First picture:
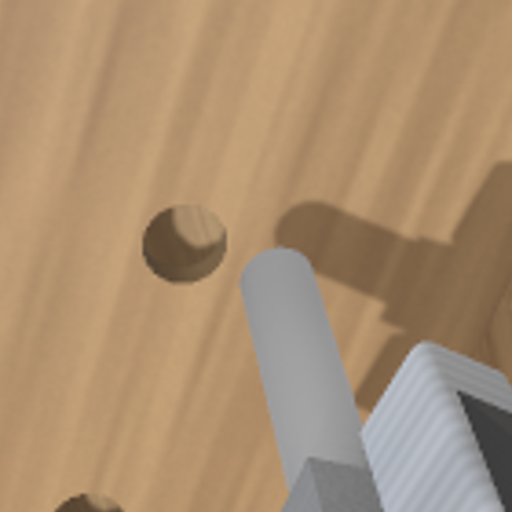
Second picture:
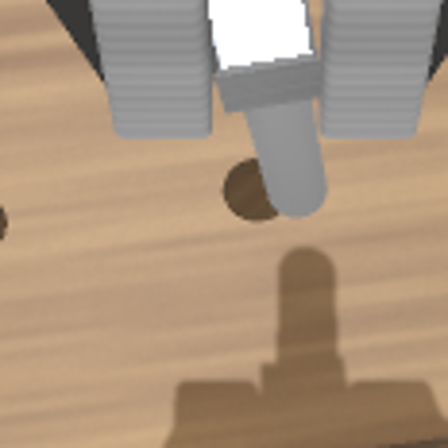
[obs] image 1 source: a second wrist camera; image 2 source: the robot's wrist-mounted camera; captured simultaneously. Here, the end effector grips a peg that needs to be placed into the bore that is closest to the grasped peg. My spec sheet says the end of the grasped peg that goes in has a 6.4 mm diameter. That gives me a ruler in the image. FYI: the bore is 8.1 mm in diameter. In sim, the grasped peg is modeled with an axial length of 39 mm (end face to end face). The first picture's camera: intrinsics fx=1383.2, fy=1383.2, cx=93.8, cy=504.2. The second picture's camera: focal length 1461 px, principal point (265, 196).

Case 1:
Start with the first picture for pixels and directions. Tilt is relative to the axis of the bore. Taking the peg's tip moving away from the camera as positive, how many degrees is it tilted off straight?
-6°
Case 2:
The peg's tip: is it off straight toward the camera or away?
Toward, by 6°.
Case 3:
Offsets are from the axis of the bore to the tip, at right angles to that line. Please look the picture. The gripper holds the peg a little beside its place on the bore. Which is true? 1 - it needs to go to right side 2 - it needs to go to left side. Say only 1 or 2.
2
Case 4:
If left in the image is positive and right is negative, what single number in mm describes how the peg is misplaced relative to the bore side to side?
-7.0 mm
